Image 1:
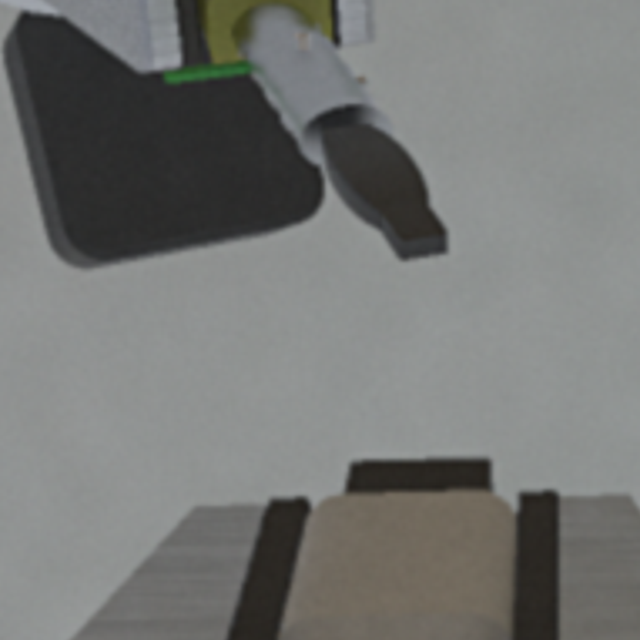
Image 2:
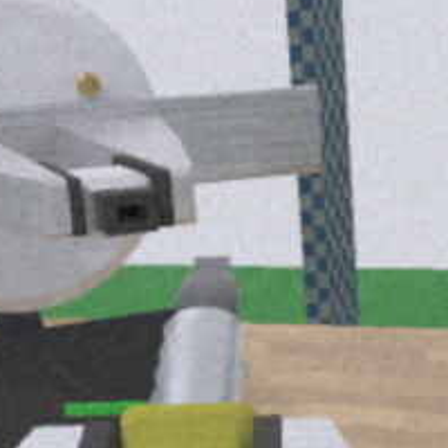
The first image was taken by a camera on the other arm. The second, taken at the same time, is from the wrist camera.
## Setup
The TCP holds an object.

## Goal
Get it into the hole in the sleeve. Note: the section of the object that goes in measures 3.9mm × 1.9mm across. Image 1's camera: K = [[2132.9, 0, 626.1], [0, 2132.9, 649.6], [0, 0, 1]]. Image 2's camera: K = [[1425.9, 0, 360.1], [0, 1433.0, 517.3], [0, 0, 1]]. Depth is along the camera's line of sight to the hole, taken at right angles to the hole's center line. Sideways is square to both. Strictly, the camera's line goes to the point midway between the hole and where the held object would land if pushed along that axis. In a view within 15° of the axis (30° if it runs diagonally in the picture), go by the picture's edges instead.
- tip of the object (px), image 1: (425, 247)
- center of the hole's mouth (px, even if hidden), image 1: (423, 503)
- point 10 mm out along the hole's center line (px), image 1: (432, 435)
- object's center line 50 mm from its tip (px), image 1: (266, 22)
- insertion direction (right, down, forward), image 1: [0.03, 0.48, -0.88]
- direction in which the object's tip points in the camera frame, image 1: [0.37, 0.56, -0.74]
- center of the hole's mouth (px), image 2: (132, 213)
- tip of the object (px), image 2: (212, 263)
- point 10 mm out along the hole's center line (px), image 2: (150, 221)
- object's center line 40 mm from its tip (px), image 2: (195, 405)
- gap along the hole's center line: 46.9 mm
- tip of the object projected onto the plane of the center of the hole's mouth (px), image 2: (115, 215)
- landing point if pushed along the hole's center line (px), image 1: (381, 505)

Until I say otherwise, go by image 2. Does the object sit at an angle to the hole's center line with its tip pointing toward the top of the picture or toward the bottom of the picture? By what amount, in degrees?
up, 17°

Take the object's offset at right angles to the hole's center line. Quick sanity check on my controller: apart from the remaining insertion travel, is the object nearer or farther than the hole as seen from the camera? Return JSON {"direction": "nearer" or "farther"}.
{"direction": "nearer"}

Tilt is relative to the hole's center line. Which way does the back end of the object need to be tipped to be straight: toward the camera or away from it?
The back end needs to be tipped away from the camera.

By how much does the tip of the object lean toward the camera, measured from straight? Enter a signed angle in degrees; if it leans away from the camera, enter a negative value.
-13°

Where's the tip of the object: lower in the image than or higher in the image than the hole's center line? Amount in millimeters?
lower, 1.2 mm

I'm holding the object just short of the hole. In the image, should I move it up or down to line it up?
up

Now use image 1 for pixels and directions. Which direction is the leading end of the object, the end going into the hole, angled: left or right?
right

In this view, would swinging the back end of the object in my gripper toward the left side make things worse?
Yes

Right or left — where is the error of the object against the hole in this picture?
Left

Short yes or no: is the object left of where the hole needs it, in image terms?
Yes
